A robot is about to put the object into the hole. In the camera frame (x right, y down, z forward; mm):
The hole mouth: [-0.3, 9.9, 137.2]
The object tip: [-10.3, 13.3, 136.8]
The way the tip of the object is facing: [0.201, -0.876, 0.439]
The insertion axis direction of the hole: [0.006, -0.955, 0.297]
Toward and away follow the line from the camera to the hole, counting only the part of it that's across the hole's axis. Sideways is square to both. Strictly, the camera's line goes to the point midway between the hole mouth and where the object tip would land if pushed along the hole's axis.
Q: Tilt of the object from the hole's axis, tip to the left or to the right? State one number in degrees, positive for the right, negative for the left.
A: 12

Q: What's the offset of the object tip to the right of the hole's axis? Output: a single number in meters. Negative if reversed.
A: -0.0099

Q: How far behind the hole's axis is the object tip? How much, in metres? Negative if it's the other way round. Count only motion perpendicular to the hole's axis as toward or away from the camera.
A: 0.0010

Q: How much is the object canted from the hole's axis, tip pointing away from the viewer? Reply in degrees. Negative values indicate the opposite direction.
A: 9
